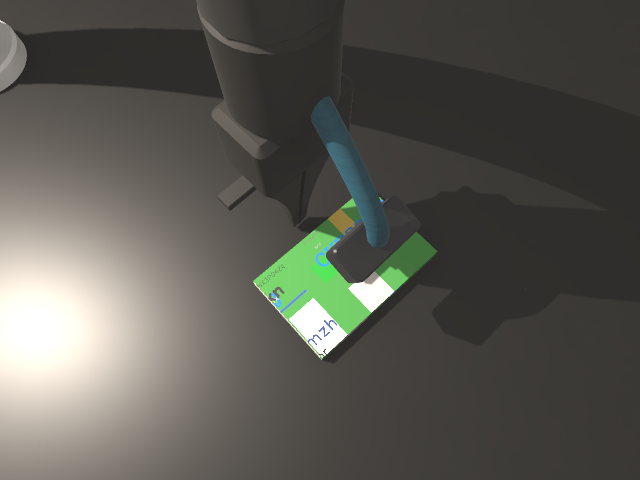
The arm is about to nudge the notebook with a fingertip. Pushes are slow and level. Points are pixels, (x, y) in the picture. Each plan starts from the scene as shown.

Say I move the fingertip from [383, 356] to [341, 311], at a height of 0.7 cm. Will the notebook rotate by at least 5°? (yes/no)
yes

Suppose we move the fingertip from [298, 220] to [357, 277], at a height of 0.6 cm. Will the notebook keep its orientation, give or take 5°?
Yes

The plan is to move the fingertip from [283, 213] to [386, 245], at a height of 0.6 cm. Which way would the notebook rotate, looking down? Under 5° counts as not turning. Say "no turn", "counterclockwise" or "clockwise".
clockwise

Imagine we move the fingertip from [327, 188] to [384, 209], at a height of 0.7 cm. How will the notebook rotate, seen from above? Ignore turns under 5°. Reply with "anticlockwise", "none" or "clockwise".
clockwise

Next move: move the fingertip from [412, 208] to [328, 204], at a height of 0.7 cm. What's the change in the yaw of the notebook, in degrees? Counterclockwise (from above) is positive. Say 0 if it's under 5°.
30

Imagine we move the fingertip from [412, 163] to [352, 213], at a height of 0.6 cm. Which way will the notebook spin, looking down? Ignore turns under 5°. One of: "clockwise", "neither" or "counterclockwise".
counterclockwise
